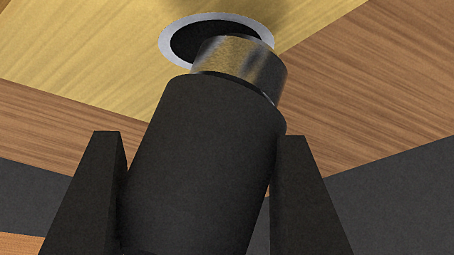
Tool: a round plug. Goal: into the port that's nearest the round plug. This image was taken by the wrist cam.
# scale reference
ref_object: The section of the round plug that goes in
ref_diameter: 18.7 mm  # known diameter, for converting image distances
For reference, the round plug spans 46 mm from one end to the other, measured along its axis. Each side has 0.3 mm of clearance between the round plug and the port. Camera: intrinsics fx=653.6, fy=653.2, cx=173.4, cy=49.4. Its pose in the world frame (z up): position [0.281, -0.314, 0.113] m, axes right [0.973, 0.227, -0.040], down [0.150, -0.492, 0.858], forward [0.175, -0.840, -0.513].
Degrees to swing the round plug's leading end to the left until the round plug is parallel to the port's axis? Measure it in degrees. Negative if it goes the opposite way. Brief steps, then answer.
Leading end at (247, 52)
30 mm back along its center line: (196, 184)
If it were straight, that would be at (250, 194)
The difference has a component of 54.0 px to the left
At about 5.51 px/mm, that's 54.0 / 5.51 = 9.8 mm
Its tail end leans asin(9.8 / 30) = 19° that way, so its leading end points to the right
Answer: +19
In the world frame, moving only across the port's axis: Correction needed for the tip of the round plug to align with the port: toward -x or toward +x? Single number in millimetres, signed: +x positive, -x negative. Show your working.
Move to the right ≈ -6.5 mm, along [0.95, 0.30, 0.00]
Move away from the viewer ≈ 0.7 mm, along [0.30, -0.95, 0.00]
x: -6.5 × 0.95 + 0.7 × 0.3 = -6.0 mm
Answer: -6.0
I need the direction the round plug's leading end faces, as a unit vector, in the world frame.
[0.32, 0.08, -0.94]
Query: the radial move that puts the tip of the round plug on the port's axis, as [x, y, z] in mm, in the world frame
[-6.0, -2.6, 0.0]
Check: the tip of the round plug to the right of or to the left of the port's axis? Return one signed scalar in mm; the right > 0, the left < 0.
+6.5
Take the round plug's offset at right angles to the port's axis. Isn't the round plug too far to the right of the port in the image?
Yes
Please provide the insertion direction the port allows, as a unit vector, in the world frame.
[0.00, 0.00, -1.00]
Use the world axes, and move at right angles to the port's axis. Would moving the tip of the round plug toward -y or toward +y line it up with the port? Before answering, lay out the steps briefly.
Move to the right ≈ -6.5 mm, along [0.95, 0.30, 0.00]
Move away from the viewer ≈ 0.7 mm, along [0.30, -0.95, 0.00]
y: -6.5 × 0.3 + 0.7 × -0.95 = -2.6 mm
Answer: -y
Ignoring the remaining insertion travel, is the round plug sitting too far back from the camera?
No.
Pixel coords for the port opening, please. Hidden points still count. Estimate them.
(215, 44)
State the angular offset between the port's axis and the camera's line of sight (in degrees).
59
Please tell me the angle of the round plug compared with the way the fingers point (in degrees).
19
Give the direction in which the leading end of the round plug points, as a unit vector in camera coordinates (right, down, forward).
[0.37, -0.80, 0.47]
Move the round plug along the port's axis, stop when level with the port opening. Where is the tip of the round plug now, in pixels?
(247, 42)
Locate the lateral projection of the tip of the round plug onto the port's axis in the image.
(215, 54)
